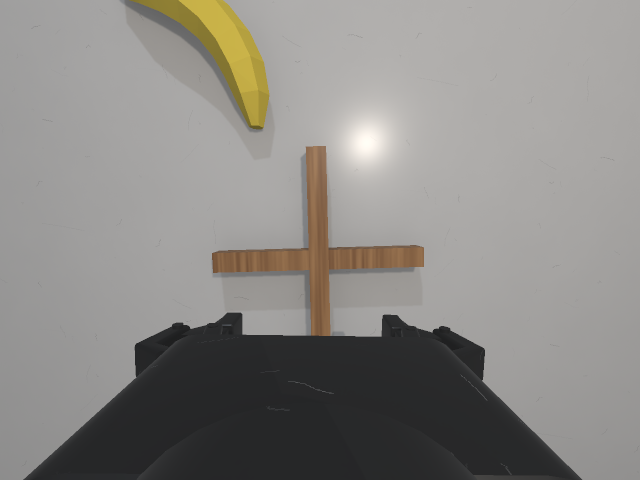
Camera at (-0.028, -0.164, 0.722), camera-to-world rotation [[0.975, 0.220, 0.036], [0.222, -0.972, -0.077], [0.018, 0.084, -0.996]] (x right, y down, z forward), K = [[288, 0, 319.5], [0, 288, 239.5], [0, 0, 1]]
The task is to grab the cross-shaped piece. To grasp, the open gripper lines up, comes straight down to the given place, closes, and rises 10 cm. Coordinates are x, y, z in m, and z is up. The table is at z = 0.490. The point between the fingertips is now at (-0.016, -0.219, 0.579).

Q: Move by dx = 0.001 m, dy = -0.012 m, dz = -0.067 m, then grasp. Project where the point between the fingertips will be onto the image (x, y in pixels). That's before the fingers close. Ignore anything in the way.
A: (310, 307)

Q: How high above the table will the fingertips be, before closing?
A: 0.022 m

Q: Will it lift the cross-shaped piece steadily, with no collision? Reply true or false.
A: false

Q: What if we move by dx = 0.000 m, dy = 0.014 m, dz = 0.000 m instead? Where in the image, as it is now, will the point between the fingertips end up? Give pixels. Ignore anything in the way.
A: (318, 299)

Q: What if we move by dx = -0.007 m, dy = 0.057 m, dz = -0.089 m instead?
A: (320, 214)

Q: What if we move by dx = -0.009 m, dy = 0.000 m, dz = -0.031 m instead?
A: (299, 303)
